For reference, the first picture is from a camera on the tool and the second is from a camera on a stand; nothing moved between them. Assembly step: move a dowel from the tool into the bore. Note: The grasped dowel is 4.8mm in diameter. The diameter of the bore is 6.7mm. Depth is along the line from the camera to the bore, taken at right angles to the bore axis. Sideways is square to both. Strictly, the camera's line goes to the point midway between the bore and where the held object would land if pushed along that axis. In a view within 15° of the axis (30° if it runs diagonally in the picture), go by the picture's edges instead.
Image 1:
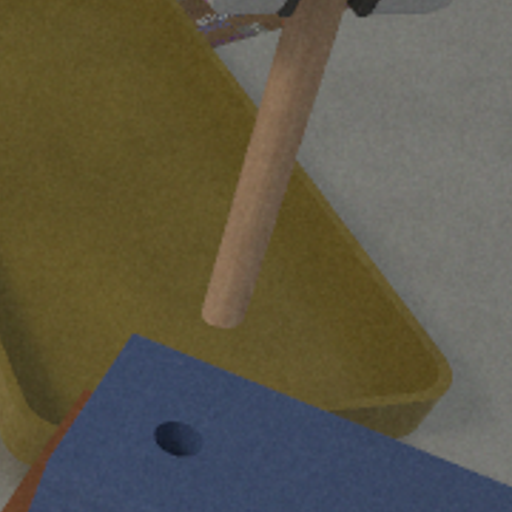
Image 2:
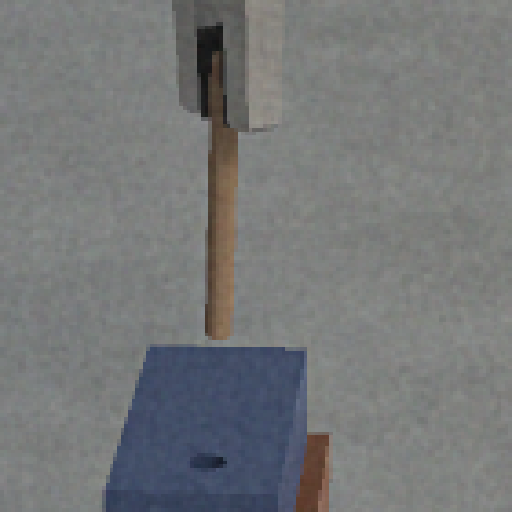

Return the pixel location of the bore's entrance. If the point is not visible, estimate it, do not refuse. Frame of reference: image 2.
(207, 462)

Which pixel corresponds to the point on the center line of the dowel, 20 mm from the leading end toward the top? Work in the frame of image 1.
(263, 180)

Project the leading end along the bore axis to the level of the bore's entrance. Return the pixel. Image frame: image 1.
(157, 443)

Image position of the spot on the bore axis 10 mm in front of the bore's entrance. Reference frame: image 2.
(206, 410)

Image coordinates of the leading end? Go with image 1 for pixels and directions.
(222, 314)

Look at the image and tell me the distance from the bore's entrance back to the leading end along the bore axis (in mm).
25.4 mm

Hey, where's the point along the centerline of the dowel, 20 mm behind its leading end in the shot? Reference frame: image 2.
(221, 230)

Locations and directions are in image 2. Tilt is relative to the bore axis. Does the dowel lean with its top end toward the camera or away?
toward

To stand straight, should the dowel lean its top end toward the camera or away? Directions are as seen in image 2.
away

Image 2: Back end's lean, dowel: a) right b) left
a

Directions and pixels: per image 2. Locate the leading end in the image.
(218, 333)

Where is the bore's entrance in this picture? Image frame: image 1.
(178, 438)

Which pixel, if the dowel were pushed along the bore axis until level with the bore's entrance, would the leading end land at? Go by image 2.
(220, 467)

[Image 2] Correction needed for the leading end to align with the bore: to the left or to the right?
left

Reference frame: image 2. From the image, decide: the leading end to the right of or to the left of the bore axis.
right

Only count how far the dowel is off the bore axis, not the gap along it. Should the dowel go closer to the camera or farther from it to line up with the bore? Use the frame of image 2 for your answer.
Farther

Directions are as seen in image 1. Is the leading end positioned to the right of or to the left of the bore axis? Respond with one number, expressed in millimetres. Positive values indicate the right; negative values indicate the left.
-2.3
